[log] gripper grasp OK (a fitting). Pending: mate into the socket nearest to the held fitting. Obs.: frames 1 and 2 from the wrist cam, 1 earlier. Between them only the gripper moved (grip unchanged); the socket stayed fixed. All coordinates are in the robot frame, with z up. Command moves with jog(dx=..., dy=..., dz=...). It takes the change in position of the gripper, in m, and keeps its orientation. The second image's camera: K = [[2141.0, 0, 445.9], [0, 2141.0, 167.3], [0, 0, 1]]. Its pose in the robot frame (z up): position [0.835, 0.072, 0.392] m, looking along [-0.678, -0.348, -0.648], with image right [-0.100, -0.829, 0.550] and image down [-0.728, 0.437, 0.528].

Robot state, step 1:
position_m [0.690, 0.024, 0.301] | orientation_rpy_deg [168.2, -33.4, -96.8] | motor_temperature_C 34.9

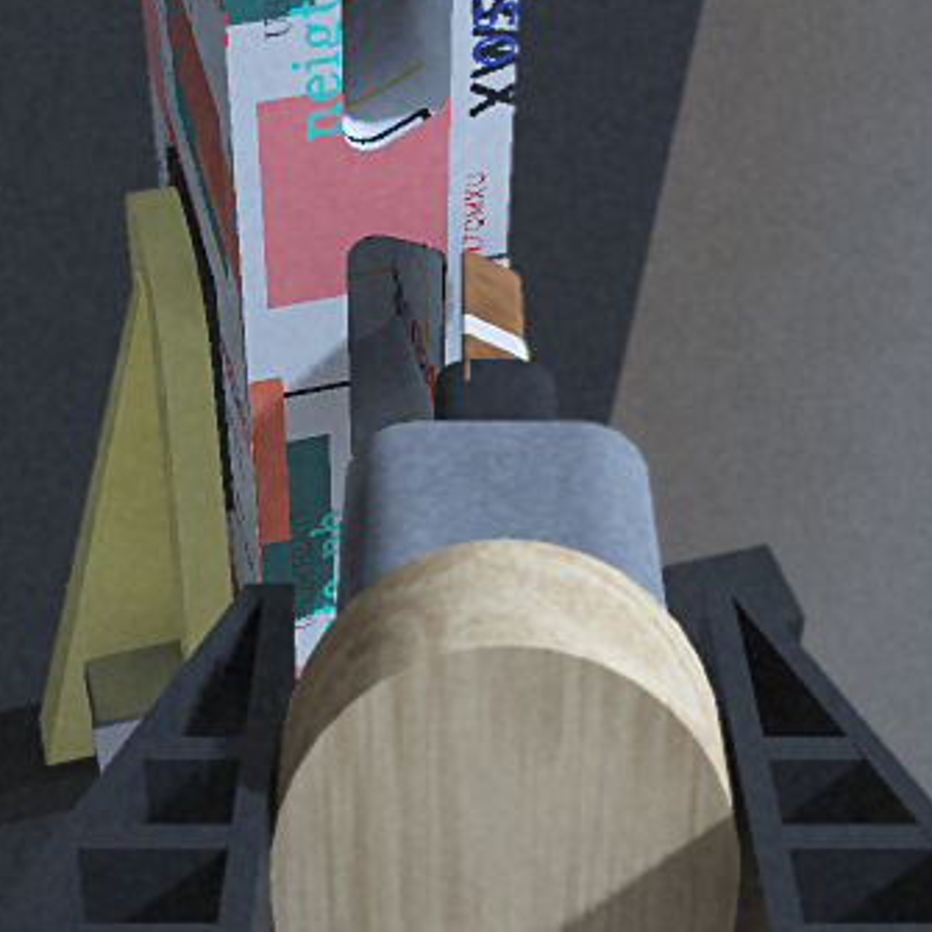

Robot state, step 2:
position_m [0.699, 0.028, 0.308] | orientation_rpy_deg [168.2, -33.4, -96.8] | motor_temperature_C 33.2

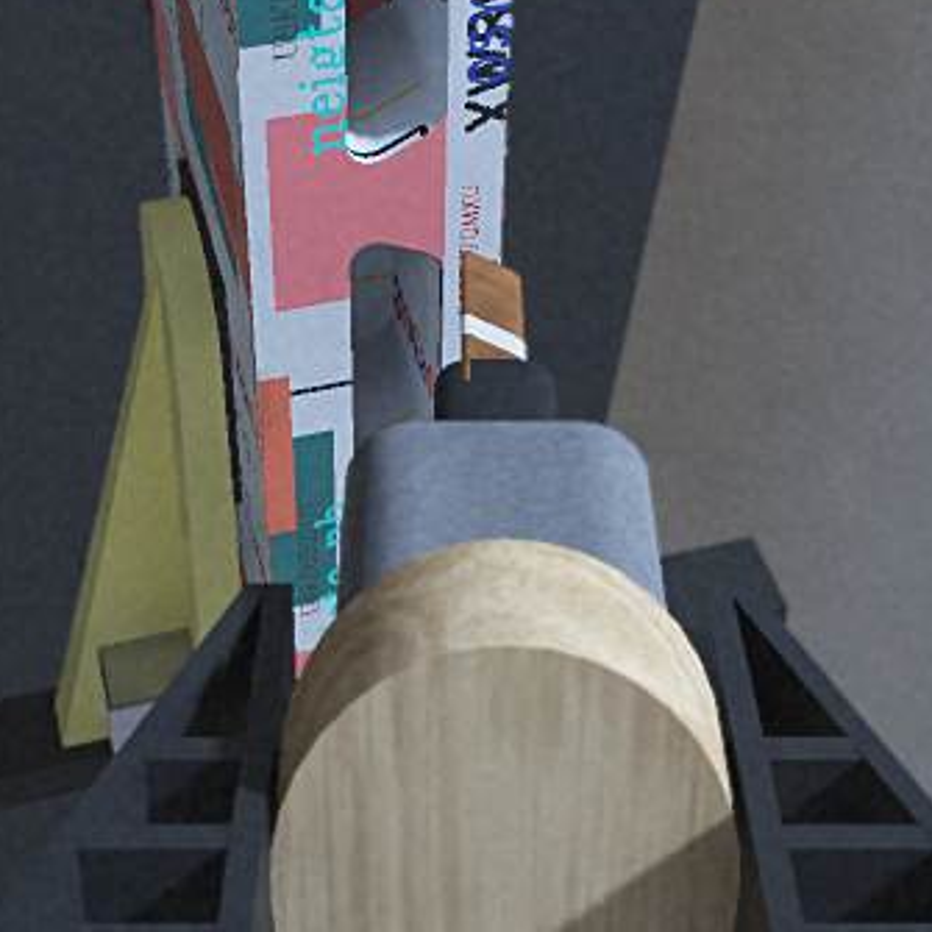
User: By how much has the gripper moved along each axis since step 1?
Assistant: [0.009, 0.004, 0.007]
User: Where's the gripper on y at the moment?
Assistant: 0.028
